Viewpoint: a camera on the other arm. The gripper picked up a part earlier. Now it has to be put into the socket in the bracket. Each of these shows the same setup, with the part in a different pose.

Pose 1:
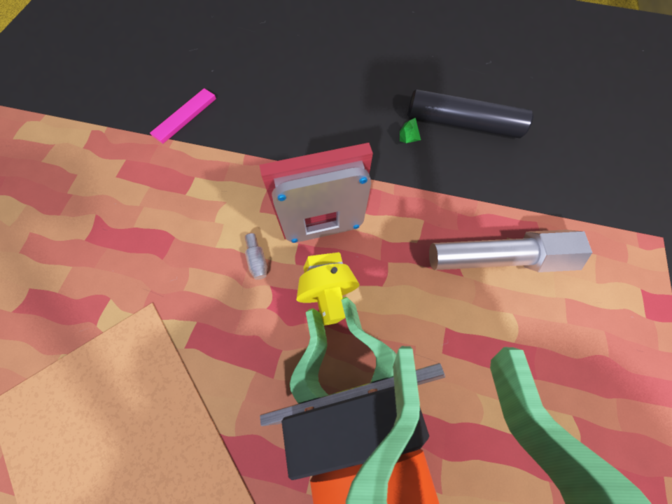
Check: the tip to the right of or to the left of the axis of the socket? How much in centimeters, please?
0.70 cm left

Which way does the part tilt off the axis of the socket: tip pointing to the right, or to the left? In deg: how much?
2 degrees right

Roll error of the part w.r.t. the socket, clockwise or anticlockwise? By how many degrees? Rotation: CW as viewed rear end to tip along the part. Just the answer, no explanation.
12 degrees clockwise

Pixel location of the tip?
x=320, y=259

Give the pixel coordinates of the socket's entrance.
x=322, y=223

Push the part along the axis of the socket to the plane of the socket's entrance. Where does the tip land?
x=312, y=227

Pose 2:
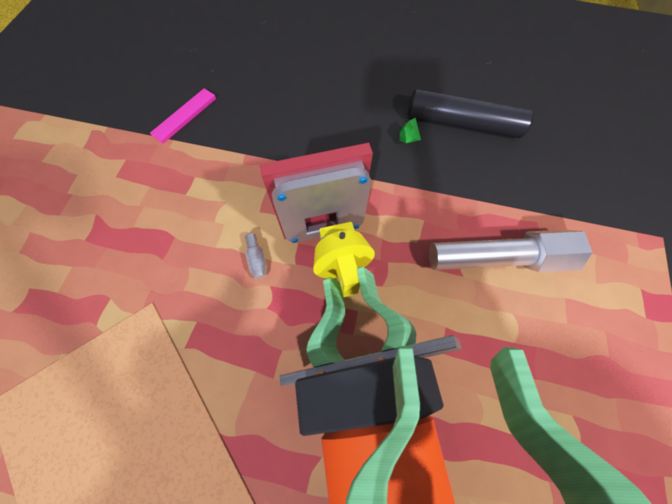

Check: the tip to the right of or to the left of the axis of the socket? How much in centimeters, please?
0.71 cm right

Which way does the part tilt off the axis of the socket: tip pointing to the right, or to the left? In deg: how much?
0 degrees

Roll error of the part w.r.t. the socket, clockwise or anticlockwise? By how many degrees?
1 degree clockwise

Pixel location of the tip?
x=335, y=232

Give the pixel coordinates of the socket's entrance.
x=322, y=223

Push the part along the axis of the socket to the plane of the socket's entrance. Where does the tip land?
x=332, y=220

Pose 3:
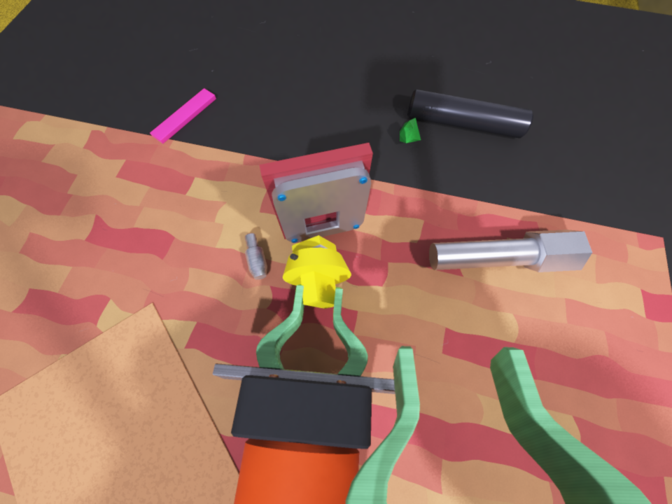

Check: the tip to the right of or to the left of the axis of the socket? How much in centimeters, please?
0.90 cm left

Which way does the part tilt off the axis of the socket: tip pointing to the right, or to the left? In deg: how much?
6 degrees right

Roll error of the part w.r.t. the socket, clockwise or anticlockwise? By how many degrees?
30 degrees anticlockwise

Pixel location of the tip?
x=314, y=244

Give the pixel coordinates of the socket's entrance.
x=322, y=223

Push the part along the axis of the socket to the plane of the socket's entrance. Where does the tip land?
x=309, y=227

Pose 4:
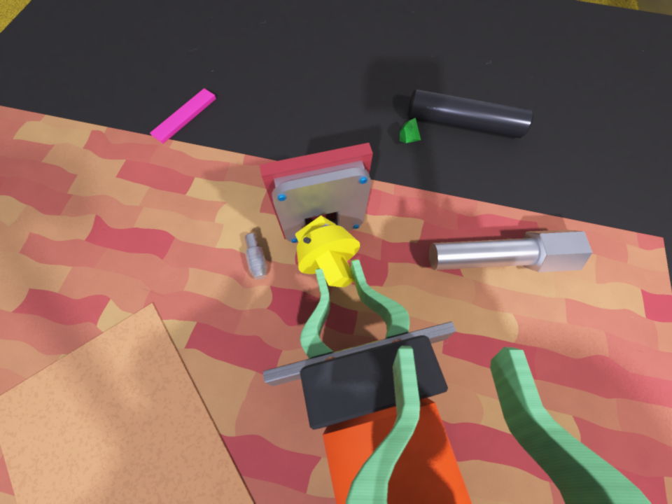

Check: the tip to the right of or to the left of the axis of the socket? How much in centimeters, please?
0.54 cm left

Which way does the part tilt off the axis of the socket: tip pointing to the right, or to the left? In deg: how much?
12 degrees left

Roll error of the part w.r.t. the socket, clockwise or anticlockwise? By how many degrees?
26 degrees anticlockwise

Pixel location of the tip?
x=315, y=228

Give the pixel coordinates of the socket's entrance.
x=322, y=223

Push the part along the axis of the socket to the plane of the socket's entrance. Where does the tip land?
x=313, y=221

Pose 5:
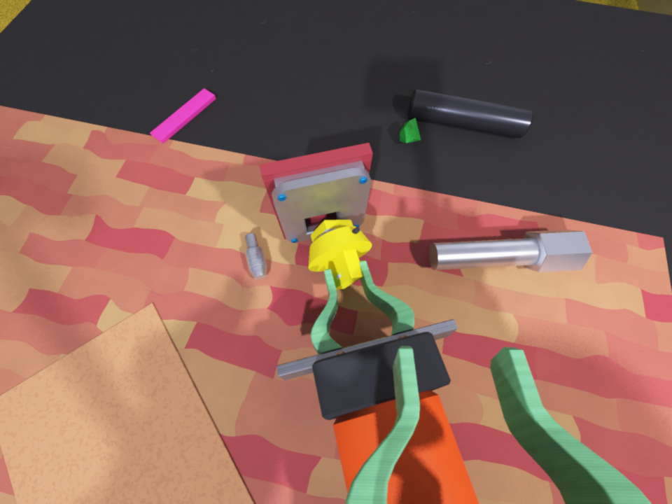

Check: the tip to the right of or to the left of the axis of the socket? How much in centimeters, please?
0.48 cm right

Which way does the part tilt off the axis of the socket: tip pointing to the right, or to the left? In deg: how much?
2 degrees left

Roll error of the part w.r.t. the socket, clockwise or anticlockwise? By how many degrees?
28 degrees clockwise

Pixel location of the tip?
x=330, y=226

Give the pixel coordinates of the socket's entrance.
x=322, y=223

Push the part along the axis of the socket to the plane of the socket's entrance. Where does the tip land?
x=329, y=223

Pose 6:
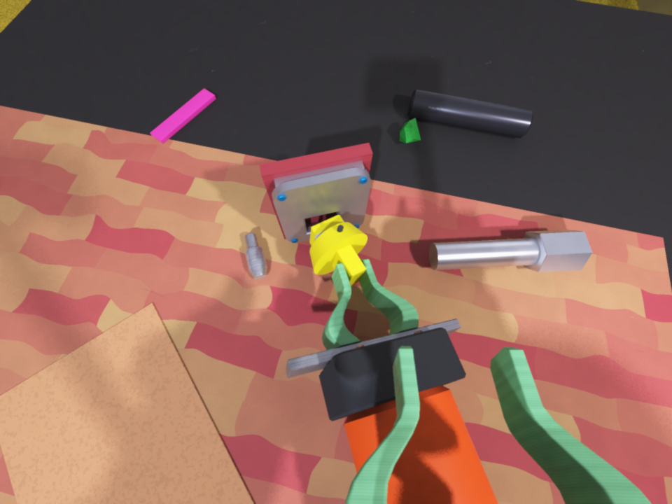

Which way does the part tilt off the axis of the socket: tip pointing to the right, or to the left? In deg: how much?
16 degrees left

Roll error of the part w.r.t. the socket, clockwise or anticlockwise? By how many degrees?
8 degrees clockwise

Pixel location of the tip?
x=323, y=228

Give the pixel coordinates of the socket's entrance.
x=322, y=223

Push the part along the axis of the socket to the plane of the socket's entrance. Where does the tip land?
x=322, y=223

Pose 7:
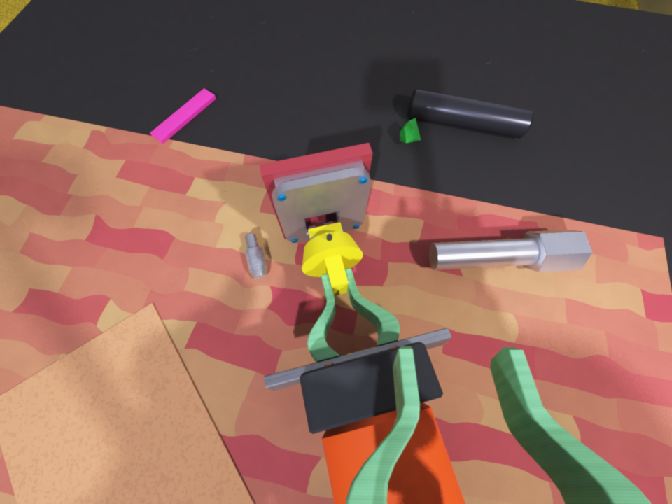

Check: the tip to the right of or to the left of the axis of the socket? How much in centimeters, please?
0.00 cm

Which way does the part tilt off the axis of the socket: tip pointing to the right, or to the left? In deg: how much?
0 degrees

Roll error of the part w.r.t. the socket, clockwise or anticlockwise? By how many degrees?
0 degrees

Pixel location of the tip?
x=324, y=232

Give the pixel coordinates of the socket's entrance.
x=322, y=223

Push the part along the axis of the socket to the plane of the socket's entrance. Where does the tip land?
x=322, y=223

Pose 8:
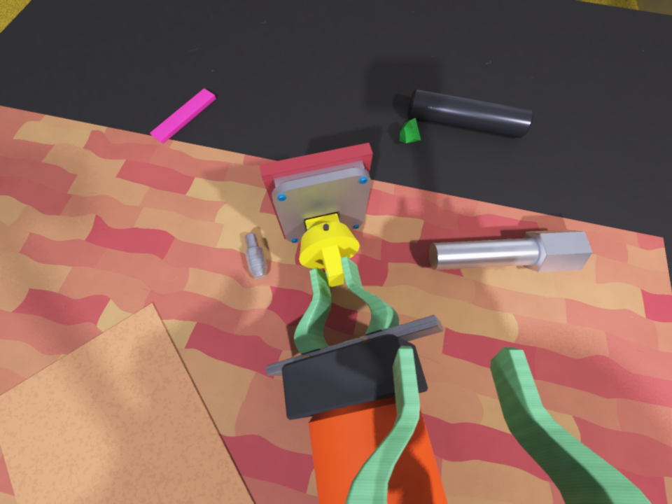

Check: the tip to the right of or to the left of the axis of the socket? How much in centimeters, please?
0.04 cm left

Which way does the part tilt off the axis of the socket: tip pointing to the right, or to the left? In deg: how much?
0 degrees

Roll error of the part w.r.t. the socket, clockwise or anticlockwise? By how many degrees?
0 degrees

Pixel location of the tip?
x=321, y=223

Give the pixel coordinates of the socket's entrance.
x=322, y=223

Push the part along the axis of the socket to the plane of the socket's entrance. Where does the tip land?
x=321, y=223
